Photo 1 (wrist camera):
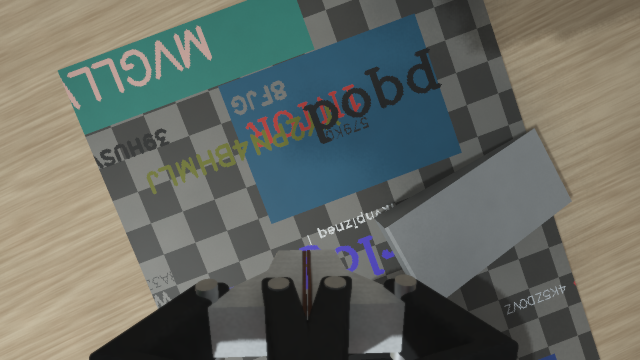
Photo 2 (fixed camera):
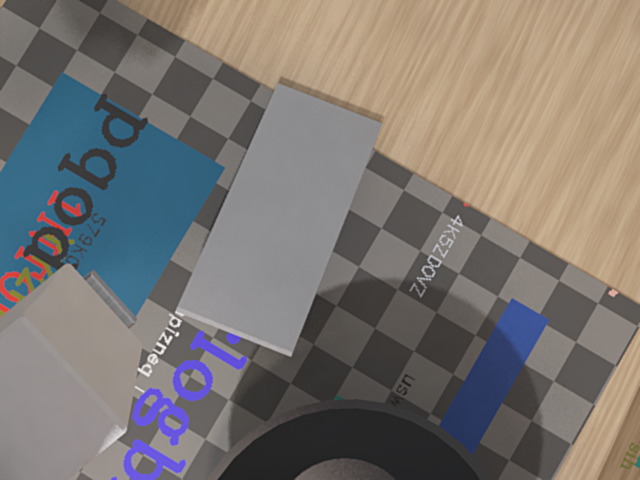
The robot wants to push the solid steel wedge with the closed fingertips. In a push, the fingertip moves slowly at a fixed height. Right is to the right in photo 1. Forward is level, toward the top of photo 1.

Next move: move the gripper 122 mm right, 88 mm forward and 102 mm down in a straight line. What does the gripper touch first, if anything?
Nothing
